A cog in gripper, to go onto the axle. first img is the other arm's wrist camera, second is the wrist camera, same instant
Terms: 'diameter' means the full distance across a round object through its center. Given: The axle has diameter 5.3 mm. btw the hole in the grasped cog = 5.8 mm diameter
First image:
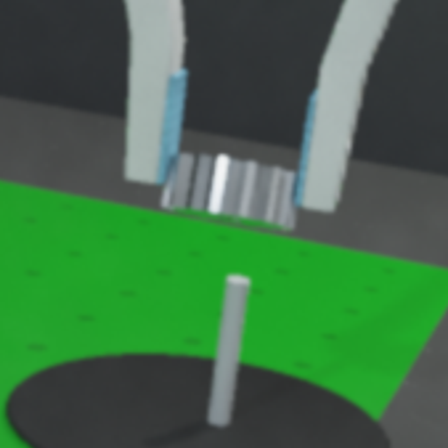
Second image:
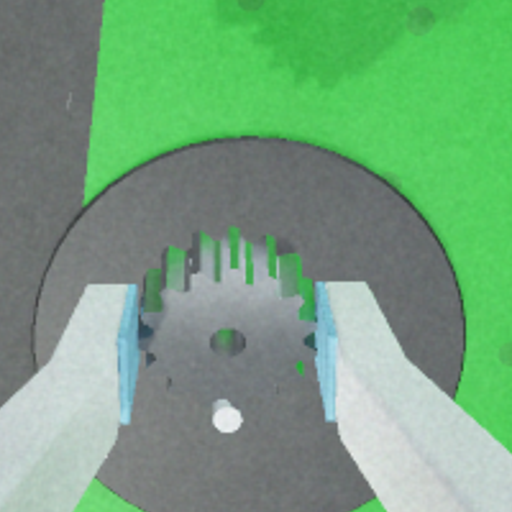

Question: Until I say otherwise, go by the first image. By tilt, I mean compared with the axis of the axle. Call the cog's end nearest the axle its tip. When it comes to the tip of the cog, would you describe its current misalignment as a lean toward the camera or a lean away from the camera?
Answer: Toward

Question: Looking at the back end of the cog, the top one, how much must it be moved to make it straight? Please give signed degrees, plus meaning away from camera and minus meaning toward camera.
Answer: -16°

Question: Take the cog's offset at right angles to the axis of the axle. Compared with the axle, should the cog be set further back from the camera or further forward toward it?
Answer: Further back
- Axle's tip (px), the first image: [238, 279]
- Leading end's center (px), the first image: [227, 218]
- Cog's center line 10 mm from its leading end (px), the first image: [235, 172]
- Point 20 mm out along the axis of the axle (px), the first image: [249, 199]
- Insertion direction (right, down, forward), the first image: [-0.14, 0.96, 0.23]
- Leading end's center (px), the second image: [227, 299]
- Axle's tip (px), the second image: [227, 420]
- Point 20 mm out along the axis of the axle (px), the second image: [228, 472]
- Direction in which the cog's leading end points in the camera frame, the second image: [0.00, -0.59, 0.80]
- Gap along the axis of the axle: 22 mm
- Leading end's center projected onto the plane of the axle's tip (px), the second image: [226, 255]
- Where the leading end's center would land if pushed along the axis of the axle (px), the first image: [214, 315]

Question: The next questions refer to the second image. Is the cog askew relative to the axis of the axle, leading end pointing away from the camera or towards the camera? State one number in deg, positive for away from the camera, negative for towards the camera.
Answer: -16

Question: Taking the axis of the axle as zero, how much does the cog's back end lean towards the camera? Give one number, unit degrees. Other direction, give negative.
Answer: -16

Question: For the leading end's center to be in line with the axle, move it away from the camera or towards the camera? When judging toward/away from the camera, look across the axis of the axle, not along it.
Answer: Away

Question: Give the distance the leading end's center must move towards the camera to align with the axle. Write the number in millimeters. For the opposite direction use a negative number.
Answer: -33
